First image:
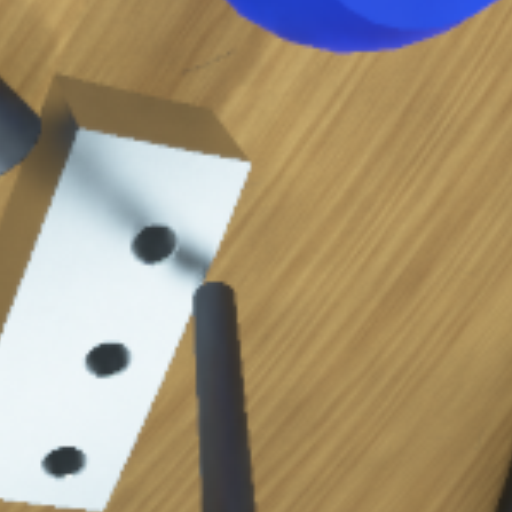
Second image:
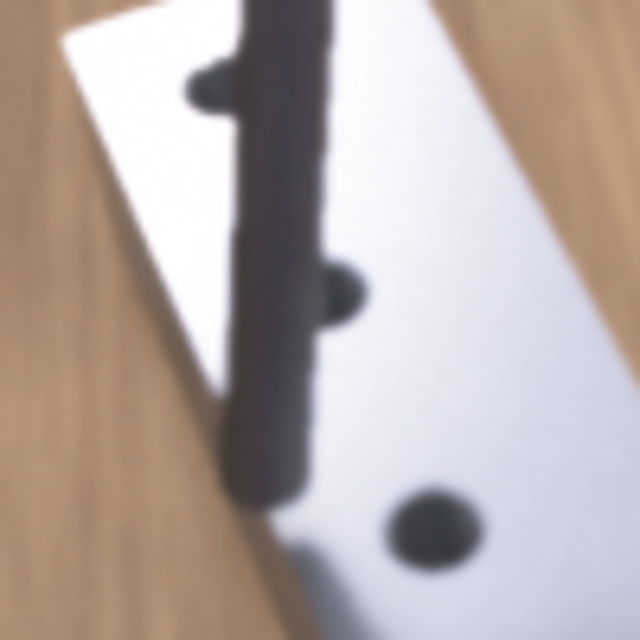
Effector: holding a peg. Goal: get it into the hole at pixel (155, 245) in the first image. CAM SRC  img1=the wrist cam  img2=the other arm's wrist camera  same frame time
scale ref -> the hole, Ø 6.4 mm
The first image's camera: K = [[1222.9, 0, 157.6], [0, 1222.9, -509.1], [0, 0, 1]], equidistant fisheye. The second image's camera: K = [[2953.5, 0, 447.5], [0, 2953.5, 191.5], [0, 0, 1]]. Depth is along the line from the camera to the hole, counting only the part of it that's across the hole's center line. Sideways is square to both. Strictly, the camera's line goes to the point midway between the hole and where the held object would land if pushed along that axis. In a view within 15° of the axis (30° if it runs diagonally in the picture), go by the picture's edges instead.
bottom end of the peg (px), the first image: [213, 295]
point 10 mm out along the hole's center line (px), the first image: [173, 279]
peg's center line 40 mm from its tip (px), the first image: [227, 486]
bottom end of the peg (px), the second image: [264, 483]
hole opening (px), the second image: [433, 528]
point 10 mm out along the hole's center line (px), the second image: [423, 438]
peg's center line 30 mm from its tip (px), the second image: [282, 102]
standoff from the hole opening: 4 mm
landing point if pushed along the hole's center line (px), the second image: [271, 522]
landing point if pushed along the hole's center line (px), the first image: [205, 281]
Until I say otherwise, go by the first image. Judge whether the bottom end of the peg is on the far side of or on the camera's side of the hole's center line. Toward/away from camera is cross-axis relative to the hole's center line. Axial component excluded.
far side
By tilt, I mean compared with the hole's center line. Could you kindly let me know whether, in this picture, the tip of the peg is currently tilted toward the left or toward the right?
The tip is tilted toward the right.
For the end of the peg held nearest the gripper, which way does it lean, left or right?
left
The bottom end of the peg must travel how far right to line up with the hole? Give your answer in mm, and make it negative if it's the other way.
-4
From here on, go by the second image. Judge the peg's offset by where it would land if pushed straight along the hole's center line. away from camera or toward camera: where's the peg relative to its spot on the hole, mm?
away from camera, 2 mm
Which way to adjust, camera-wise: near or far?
Near.
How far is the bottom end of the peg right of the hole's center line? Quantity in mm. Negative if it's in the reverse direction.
-10
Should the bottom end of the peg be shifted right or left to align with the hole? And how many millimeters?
right, 10 mm
